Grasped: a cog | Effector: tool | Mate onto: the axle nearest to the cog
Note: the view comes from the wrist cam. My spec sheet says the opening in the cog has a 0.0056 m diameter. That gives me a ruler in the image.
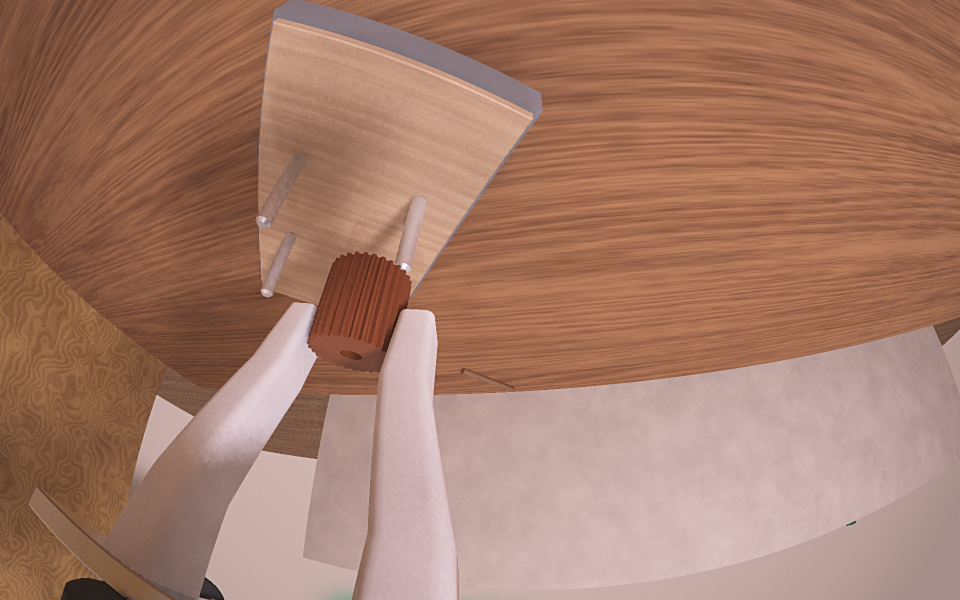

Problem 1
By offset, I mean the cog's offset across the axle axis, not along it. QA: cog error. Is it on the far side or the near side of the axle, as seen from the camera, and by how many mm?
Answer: Near side, 6.2 mm
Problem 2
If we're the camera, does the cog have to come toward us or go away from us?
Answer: away from us
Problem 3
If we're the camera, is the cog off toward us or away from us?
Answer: toward us
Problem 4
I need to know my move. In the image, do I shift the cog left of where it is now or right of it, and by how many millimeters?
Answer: Right of it, 8.1 mm
